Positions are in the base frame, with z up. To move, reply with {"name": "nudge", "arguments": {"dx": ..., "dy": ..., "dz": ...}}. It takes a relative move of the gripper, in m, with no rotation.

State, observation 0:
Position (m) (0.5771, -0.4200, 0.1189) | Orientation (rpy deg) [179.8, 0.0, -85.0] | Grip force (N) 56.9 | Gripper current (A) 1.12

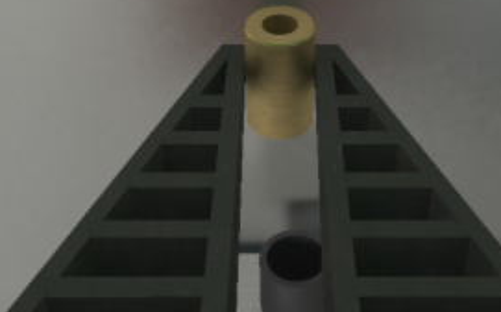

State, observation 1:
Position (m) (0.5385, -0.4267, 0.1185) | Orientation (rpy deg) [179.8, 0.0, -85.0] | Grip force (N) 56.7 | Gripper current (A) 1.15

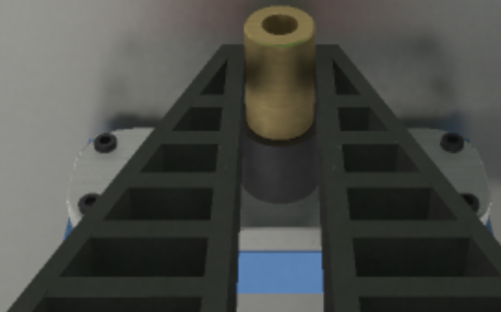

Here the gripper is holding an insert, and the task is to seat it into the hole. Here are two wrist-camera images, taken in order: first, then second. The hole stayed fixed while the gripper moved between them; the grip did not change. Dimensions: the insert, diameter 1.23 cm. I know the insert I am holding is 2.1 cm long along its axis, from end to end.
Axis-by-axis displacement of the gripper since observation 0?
(-0.0386, -0.0067, -0.0004)
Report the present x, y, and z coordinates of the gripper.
(0.5385, -0.4267, 0.1185)
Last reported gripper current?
1.15 A
